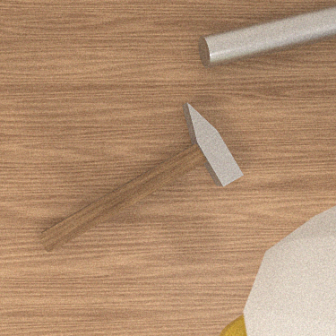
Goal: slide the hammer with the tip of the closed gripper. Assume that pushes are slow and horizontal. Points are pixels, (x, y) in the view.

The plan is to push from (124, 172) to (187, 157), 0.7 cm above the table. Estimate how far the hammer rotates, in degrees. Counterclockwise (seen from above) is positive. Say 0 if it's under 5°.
25
